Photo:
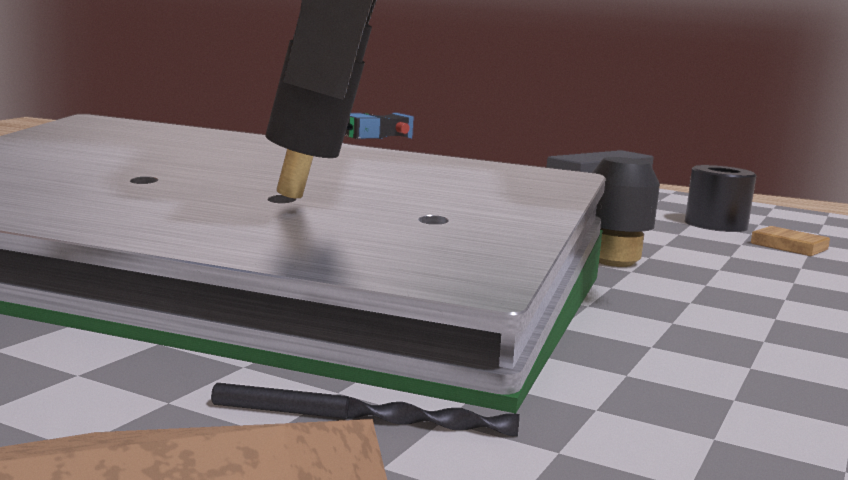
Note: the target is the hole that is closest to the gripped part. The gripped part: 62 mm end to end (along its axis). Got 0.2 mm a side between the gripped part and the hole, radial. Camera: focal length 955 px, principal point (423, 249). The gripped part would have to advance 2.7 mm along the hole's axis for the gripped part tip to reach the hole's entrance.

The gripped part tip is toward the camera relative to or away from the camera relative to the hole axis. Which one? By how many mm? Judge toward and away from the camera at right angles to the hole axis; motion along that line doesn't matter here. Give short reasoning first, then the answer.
Tip at (289, 193), hole at (281, 199)
Gap along the axis ≈ 2.7 mm
Pushed straight in, it lands at (289, 203)
Its miss has a component of 4.2 px toward the camera
Scale that way ≈ 1.05 px/mm
Offset = 4.2 / 1.05 = 4.0 mm
Final answer: toward, 4.0 mm
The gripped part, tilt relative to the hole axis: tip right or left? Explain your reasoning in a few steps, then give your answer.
Tip at (289, 193)
20 mm back along its center line: (307, 124)
If it were straight, that would be at (288, 121)
The difference has a component of 19.5 px right
At about 3.77 px/mm, that's 19.5 / 3.77 = 5.2 mm
Its rear end leans asin(5.2 / 20) = 15° that way, so its tip points left
Final answer: left
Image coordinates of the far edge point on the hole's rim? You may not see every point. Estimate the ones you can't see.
(281, 195)
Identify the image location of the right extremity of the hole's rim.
(296, 199)
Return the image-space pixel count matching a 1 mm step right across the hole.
3.6
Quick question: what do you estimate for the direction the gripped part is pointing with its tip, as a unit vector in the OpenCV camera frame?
[-0.29, 0.92, 0.27]
